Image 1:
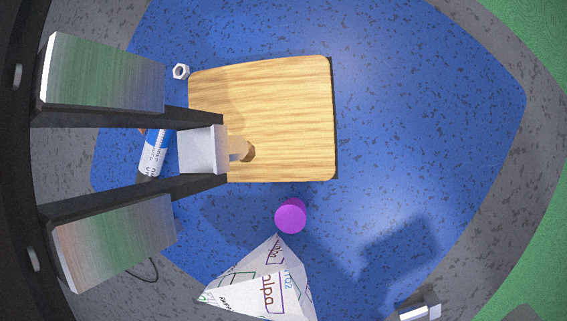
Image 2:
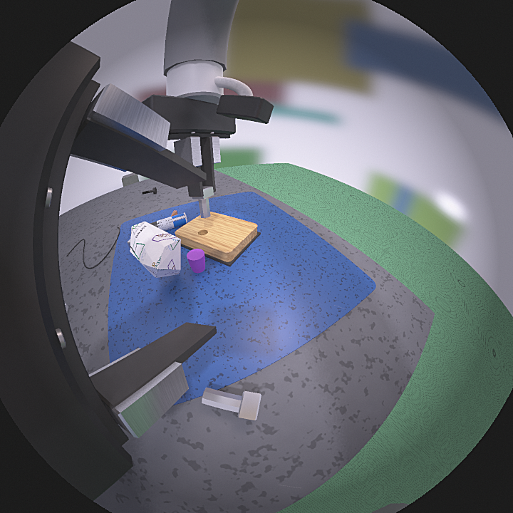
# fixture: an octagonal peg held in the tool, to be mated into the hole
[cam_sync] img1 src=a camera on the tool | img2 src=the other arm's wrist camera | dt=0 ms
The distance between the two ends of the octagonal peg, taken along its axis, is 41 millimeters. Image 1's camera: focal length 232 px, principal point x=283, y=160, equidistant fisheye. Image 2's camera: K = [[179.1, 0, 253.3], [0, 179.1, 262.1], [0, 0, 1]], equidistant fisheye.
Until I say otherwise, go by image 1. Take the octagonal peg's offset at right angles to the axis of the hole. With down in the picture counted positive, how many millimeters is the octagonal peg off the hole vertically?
-3.6 mm
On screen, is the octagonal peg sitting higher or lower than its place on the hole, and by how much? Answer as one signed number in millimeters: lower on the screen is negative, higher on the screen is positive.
+3.6 mm
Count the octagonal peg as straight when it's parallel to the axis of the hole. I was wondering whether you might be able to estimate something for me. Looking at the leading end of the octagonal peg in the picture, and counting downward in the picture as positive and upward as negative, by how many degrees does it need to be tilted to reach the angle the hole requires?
-6°
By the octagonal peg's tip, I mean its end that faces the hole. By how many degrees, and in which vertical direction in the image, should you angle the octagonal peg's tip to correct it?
6° up
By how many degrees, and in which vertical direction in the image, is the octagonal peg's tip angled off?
6° down
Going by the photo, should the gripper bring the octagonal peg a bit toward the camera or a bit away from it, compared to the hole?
A bit away from the camera, 6.0 mm.
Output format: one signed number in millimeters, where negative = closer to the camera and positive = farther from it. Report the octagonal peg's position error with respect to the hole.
-6.0
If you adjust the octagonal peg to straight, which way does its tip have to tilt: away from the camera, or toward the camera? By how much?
Away from the camera, 5 degrees
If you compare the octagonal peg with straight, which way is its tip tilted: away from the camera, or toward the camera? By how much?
Toward the camera, 5 degrees
